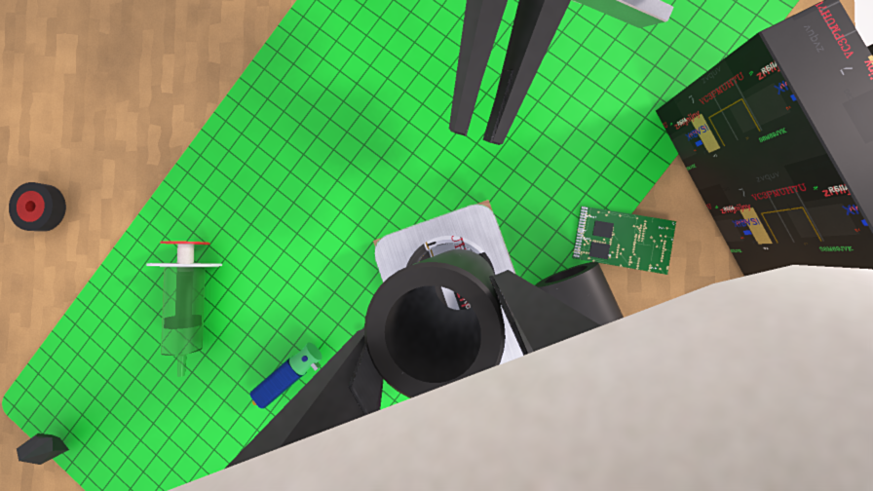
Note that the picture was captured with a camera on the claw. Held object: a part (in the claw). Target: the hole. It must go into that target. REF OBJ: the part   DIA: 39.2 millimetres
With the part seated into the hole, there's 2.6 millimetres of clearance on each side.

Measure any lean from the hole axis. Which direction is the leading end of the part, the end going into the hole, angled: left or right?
right

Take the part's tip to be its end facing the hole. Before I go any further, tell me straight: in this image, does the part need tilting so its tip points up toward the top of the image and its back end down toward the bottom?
No

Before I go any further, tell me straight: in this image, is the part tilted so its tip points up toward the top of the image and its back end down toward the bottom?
Yes

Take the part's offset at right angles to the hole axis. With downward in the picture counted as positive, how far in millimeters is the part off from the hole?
+1.1 mm

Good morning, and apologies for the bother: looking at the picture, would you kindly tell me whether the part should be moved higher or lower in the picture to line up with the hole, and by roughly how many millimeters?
Higher, by 1.1 mm

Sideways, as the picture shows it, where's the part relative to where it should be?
Too far right
